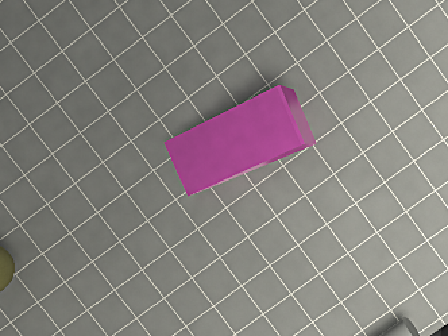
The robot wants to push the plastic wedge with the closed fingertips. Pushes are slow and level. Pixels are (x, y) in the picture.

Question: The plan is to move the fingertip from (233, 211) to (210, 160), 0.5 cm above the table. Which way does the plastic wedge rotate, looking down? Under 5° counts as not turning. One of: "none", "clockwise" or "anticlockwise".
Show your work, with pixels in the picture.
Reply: In the picture, it goes mostly up.
The center of mass is at (252, 136).
The push's line passes left of the center of mass.
Pushing up, left of the center of mass, turns it clockwise.
Answer: clockwise
